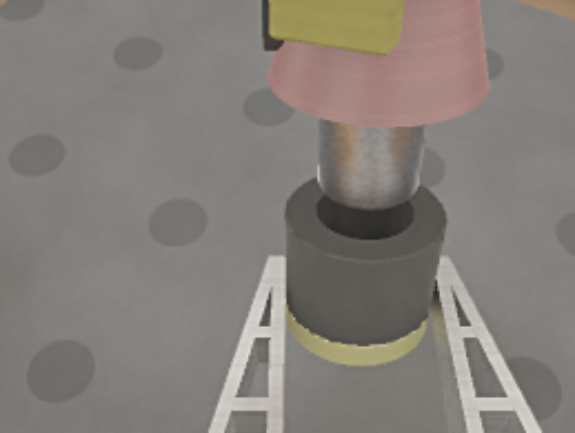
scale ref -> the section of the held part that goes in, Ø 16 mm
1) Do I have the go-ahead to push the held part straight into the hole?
Yes. It's lined up and straight, so slide it straight in.
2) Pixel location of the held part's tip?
[367, 183]
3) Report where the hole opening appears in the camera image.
[365, 210]
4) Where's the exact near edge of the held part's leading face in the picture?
[364, 210]
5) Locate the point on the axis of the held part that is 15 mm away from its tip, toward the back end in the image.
[375, 93]
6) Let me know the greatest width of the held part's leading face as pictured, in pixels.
95 px
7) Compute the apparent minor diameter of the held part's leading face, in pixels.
51 px
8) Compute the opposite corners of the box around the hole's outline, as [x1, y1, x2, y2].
[316, 184, 414, 239]
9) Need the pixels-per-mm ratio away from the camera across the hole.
3.4
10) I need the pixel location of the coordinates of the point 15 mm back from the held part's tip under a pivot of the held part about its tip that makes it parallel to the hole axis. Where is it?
[375, 93]
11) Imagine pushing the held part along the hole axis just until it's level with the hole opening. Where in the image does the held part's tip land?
[365, 210]
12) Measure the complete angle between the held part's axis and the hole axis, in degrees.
0.1°
